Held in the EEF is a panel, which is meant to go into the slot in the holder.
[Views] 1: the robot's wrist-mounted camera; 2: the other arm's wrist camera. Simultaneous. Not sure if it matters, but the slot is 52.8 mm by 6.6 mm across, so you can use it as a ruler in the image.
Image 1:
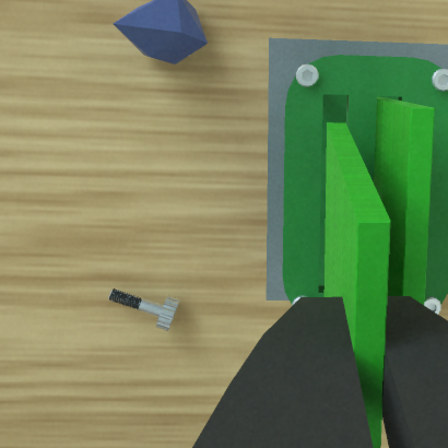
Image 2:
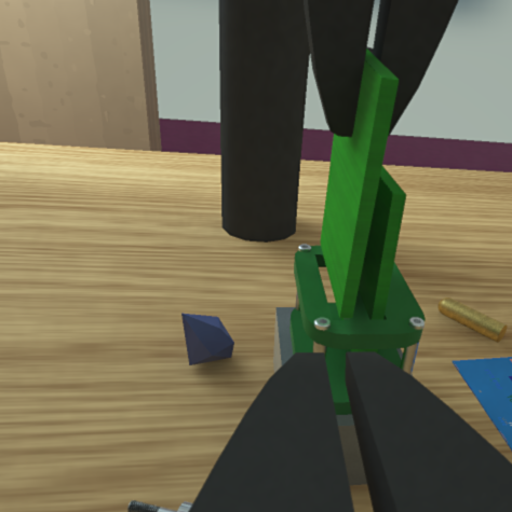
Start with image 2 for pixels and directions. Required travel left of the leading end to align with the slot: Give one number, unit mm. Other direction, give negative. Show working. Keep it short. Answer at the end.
Leading end at [334, 276], slot at [330, 283]
Gap along the axis ≈ 6.2 mm
Pushed straight in, it lands at [332, 290]
Its miss has a component of 3.0 px right
Scale that way ≈ 2.47 px/mm
Offset = 3.0 / 2.47 = 1.2 mm
Final answer: 1.2
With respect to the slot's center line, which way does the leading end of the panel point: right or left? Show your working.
Leading end at [334, 276]
50 mm back along its center line: [353, 154]
If it were straight, that would be at [349, 148]
The difference has a component of 4.6 px right
At about 2.97 px/mm, that's 4.6 / 2.97 = 1.5 mm
Its rear end leans asin(1.5 / 50) = 2° that way, so its leading end points left
Final answer: Left
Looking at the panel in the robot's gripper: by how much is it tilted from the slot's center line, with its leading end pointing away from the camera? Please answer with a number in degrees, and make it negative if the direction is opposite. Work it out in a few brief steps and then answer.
If it were straight, the panel would be seen about 62° from end-on
It's seen about 56° from end-on
Its rear end leans 62 - 56 = 6° toward the camera, so its leading end points away from the camera
Final answer: 6
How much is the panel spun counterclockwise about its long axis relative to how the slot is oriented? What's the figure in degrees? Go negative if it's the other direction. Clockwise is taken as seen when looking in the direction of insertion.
1
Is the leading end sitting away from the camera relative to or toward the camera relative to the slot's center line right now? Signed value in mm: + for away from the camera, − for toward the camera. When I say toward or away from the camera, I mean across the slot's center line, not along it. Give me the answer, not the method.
-5.3
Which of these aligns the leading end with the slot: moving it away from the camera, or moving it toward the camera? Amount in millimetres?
Away, 5.3 mm
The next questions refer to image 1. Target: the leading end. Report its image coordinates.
[334, 221]
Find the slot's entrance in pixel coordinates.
[333, 196]
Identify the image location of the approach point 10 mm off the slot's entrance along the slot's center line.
[335, 203]
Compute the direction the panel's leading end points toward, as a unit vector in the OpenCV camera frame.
[-0.08, -0.28, 0.96]
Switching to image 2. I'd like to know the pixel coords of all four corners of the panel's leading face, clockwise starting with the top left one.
[320, 242], [330, 243], [352, 318], [339, 318]
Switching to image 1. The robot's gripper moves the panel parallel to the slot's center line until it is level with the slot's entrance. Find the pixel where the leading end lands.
[332, 216]
